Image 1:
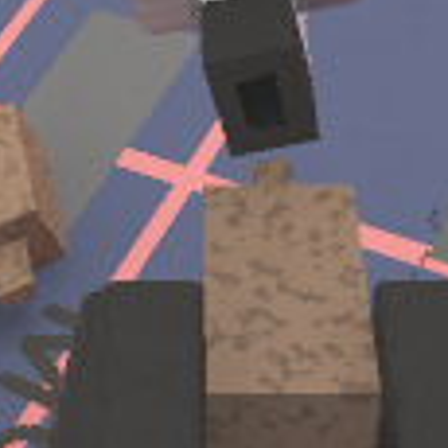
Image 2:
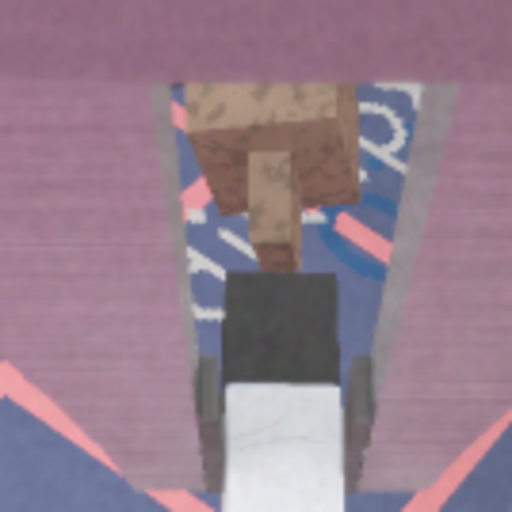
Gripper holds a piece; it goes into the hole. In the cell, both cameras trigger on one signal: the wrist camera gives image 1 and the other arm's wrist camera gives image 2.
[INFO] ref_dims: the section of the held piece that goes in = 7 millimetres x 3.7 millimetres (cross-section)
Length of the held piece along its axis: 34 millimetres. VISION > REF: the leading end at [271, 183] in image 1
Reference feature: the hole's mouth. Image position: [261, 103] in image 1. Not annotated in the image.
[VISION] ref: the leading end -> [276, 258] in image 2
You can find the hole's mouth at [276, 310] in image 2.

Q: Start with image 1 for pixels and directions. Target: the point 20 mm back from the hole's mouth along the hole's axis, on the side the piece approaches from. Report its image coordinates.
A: [274, 246]
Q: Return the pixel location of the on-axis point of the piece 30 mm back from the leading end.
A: [287, 419]
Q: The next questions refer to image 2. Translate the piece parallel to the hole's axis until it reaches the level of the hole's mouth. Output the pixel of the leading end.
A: [277, 332]
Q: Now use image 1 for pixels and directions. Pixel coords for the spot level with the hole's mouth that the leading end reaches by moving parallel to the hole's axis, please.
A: [267, 132]
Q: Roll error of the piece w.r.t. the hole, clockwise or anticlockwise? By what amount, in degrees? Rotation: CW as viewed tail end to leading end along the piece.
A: Clockwise, 14°
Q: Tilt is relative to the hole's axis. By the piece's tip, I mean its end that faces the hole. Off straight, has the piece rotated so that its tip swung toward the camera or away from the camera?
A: Away from the camera
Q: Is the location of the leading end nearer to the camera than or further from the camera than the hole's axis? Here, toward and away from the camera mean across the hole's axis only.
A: Further
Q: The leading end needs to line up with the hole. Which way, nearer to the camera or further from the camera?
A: Nearer
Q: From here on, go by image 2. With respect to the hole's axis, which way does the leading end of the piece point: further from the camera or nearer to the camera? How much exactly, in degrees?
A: Further, 3°
